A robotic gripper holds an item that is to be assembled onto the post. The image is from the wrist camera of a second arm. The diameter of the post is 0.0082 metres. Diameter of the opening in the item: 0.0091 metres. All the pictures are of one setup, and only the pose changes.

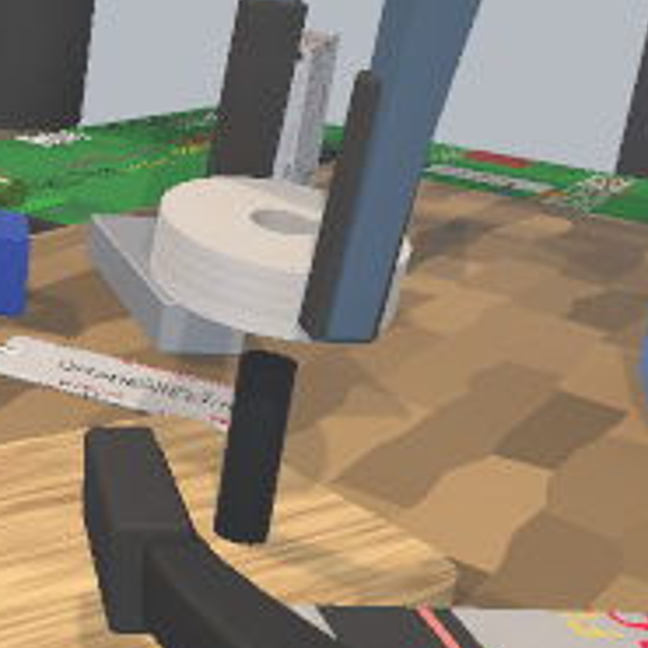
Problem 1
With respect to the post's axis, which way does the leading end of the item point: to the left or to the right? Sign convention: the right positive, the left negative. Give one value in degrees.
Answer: -3.1

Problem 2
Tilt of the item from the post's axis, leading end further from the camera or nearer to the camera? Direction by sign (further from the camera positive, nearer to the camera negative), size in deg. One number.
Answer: 7.9

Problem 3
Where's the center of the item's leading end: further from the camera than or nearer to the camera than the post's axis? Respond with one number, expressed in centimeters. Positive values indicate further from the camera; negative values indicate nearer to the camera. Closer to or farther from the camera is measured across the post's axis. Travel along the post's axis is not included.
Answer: -0.09

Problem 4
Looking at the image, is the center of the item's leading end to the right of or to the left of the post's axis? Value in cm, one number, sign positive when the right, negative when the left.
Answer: -0.15
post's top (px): [268, 360]
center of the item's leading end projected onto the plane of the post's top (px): [257, 360]

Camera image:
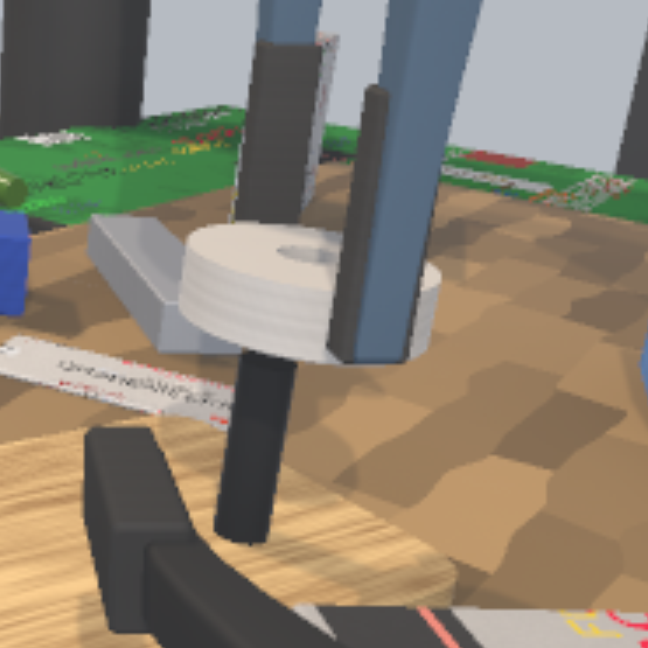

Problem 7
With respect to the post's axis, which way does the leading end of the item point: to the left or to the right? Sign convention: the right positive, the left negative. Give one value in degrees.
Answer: 0.0

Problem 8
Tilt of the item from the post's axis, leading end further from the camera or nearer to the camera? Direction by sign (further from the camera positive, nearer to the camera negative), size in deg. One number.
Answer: 0.0

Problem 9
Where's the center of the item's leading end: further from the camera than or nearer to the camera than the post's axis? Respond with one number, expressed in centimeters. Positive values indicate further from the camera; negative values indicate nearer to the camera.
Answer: -0.26

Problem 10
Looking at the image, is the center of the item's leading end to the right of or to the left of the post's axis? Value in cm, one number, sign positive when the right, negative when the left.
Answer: 0.34
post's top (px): [268, 360]
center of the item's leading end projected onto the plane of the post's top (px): [291, 370]

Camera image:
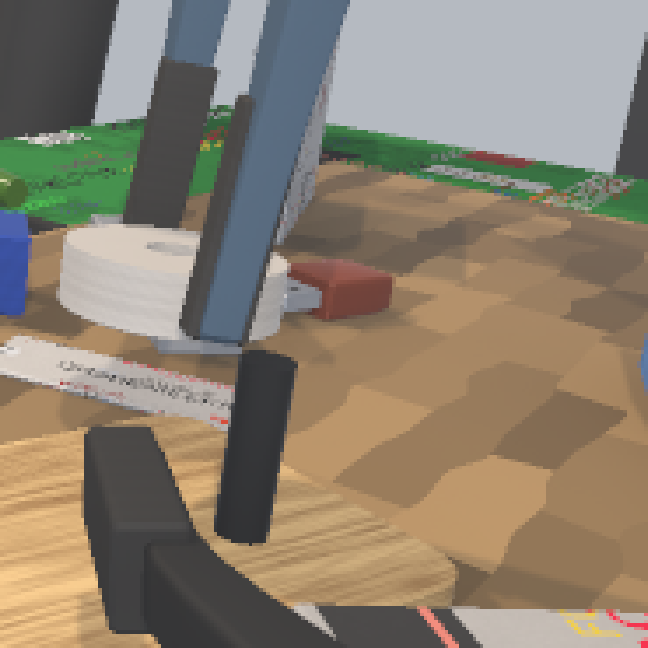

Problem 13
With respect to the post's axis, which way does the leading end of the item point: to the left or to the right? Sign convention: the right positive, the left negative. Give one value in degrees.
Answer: 0.0

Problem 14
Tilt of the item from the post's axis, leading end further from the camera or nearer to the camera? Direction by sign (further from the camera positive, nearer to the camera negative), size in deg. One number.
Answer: -3.1

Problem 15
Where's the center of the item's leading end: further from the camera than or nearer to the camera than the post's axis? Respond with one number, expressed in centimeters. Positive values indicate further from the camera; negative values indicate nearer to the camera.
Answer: 1.04

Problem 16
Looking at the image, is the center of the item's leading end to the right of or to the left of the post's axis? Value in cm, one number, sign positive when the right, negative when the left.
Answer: -1.56
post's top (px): [268, 360]
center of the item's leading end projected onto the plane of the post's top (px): [165, 321]
